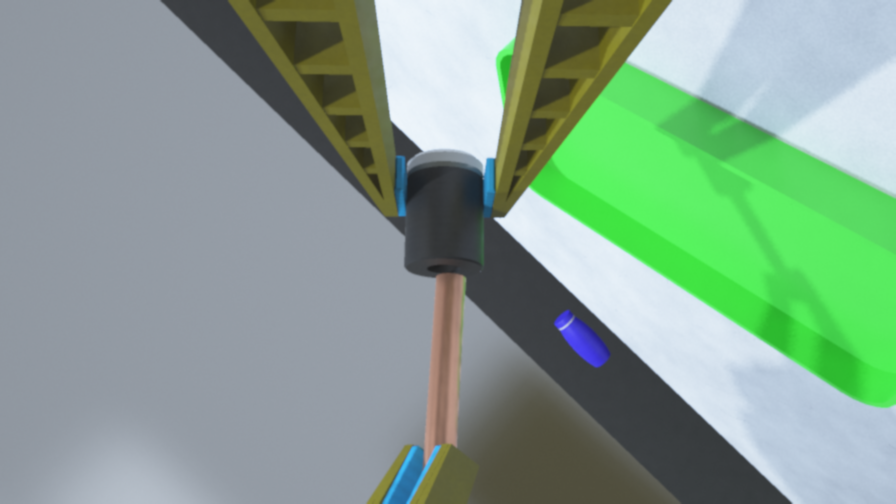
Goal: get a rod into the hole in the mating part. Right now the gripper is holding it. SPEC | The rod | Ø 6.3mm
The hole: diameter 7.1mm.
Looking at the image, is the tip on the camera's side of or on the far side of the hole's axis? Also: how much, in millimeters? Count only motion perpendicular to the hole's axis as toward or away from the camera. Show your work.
Tip at (451, 278), hole at (443, 269)
Gap along the axis ≈ 1.4 mm
Pushed straight in, it lands at (451, 271)
Its miss has a component of 2.7 px away from the camera
Scale that way ≈ 1.24 px/mm
Offset = 2.7 / 1.24 = 2.2 mm
Final answer: far side, 2.2 mm

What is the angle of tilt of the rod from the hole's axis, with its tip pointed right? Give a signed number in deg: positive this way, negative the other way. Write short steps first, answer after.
Tip at (451, 278)
30 mm back along its center line: (441, 423)
If it were straight, that would be at (448, 424)
The difference has a component of 7.0 px left
At about 5.08 px/mm, that's 7.0 / 5.08 = 1.4 mm
Its rear end leans asin(1.4 / 30) = 3° that way, so its tip points right
Final answer: 3

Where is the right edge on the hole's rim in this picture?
(460, 269)

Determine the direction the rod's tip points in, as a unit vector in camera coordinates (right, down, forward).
[0.06, -0.93, 0.35]

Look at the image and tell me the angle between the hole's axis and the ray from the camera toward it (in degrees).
75°
